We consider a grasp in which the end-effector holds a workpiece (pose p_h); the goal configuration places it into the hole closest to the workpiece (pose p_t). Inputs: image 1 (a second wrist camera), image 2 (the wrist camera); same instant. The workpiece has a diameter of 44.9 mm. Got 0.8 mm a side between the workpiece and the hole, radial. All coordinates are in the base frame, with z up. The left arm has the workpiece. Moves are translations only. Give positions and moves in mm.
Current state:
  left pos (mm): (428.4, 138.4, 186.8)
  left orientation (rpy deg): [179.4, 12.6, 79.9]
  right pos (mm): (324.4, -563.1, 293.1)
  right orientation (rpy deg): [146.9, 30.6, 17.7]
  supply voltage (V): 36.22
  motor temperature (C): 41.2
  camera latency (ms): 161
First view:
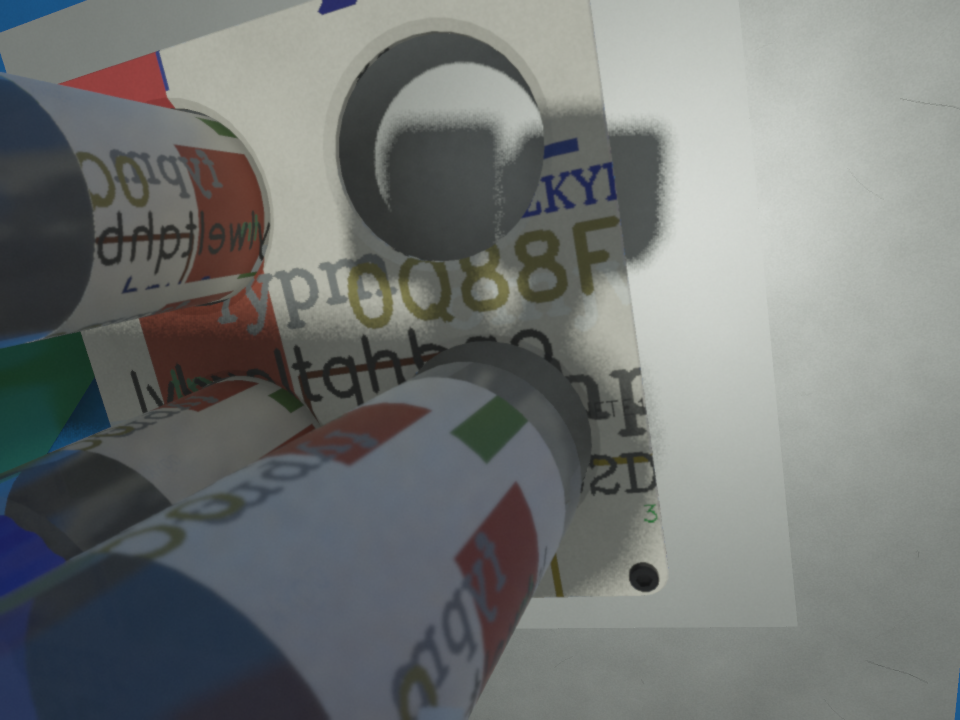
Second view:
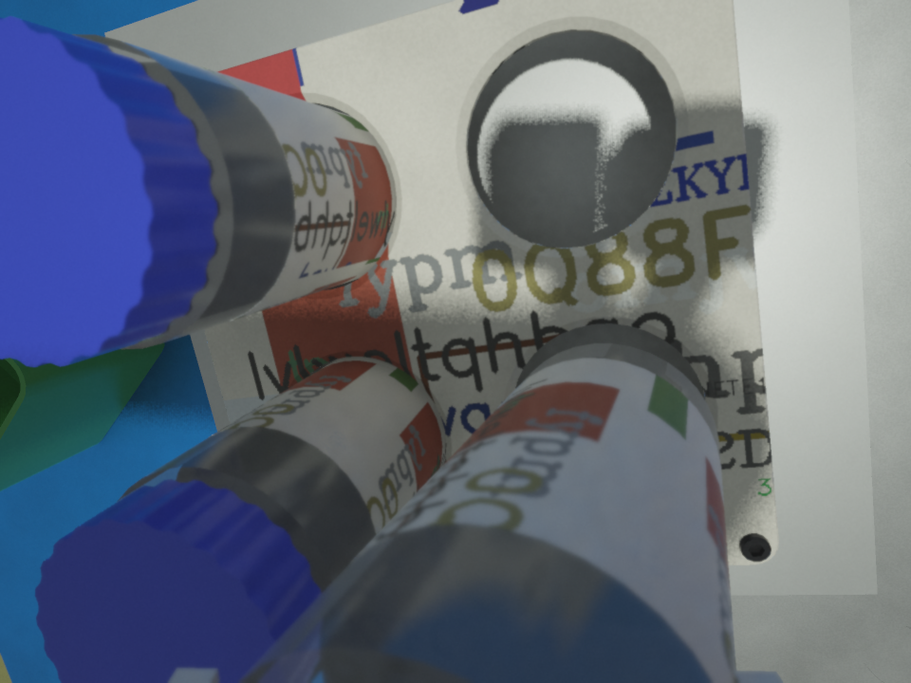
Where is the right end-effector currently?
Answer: (324.4, -563.1, 293.1)
